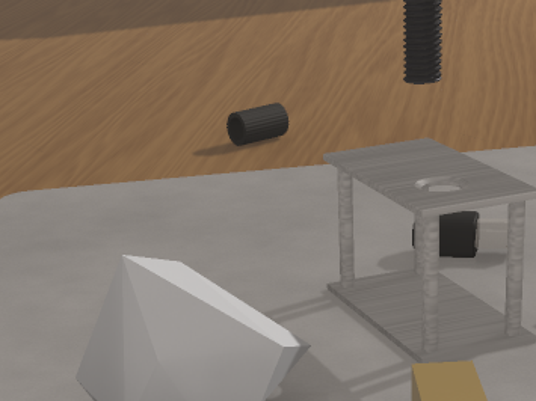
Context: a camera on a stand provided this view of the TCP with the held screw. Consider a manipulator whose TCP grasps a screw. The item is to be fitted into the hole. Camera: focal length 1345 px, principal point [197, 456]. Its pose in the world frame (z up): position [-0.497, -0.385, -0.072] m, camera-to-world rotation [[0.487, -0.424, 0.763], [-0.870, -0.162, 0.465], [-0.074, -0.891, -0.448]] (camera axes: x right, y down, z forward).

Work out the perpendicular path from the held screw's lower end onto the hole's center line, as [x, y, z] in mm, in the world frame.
[-11.6, -10.6, 0.0]
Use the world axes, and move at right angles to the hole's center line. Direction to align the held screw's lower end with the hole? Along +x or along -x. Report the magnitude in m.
-x, 0.0116 m
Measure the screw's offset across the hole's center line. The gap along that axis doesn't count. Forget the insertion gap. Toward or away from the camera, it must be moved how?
Toward the camera
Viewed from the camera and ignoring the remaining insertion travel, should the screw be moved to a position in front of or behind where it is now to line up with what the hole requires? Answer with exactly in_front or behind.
in_front
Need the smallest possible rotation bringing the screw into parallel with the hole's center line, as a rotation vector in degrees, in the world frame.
[0, 0, 0]
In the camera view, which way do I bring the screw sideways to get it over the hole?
To the right
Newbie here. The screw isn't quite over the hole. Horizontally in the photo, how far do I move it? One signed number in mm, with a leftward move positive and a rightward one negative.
-6.0 mm
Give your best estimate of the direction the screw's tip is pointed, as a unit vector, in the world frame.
[0.00, 0.00, -1.00]
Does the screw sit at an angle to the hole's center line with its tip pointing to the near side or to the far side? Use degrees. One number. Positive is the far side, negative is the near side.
0
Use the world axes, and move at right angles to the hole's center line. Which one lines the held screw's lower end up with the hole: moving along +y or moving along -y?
-y
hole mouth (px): [441, 183]
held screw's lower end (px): [422, 80]
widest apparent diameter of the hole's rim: 42 px
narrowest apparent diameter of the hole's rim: 11 px
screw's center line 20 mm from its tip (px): [422, 12]
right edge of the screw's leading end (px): [441, 79]
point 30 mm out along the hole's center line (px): [442, 84]
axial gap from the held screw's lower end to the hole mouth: 0.0285 m
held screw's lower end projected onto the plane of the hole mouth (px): [422, 171]
